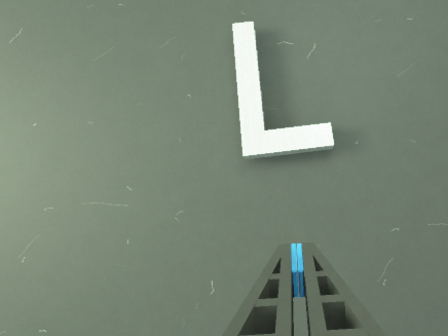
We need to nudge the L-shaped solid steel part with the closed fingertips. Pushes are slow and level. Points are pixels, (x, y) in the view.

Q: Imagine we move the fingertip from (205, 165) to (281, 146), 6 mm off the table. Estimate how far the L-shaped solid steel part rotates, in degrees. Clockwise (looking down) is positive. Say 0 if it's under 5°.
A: -25
